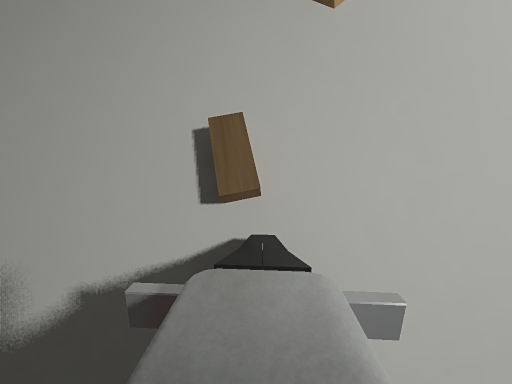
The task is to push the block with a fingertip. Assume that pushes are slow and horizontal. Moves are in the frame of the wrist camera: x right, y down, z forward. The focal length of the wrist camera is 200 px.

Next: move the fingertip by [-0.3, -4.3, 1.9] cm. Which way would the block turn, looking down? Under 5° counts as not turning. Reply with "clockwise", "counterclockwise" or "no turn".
counterclockwise

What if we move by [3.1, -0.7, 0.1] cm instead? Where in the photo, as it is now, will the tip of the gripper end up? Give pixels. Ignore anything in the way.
[313, 235]

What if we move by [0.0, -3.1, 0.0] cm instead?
[262, 196]

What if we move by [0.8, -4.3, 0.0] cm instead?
[275, 176]

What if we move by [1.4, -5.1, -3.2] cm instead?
[296, 152]
